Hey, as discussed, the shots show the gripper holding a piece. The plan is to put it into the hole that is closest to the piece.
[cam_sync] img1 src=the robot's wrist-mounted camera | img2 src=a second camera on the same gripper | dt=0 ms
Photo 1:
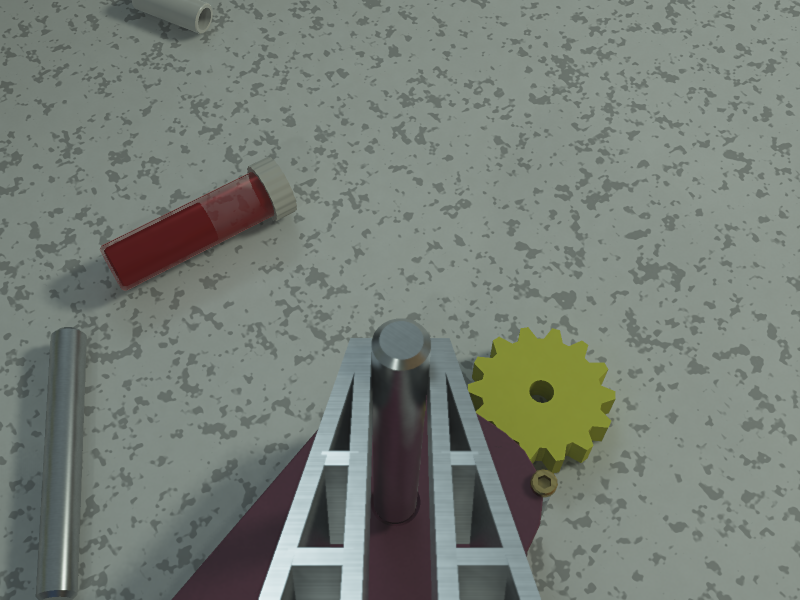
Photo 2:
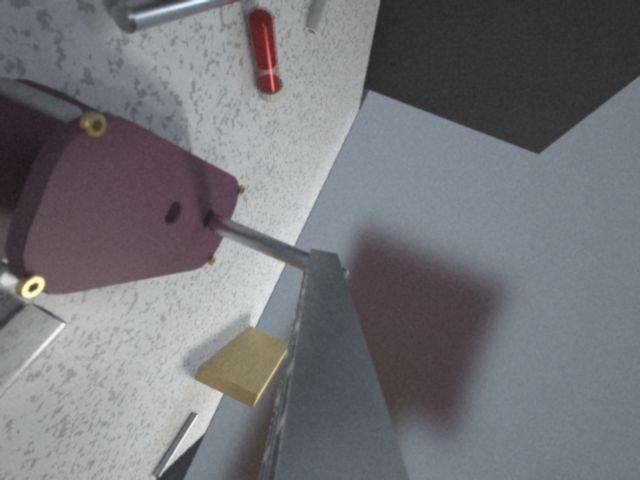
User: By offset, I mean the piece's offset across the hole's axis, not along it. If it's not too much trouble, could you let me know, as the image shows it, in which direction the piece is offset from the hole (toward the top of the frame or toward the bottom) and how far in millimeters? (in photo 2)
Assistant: Toward the bottom of the frame, 0.8 mm
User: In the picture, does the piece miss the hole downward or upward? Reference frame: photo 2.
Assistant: It misses downward in the picture.
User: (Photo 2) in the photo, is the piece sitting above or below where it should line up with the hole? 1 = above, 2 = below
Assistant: 2
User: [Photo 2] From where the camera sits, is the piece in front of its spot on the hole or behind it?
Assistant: in front
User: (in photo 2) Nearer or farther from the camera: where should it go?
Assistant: farther
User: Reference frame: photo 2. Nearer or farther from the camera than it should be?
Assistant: nearer
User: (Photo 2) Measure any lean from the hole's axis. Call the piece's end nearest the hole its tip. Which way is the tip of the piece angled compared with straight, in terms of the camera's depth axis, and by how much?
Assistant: Toward the camera, 2.2°
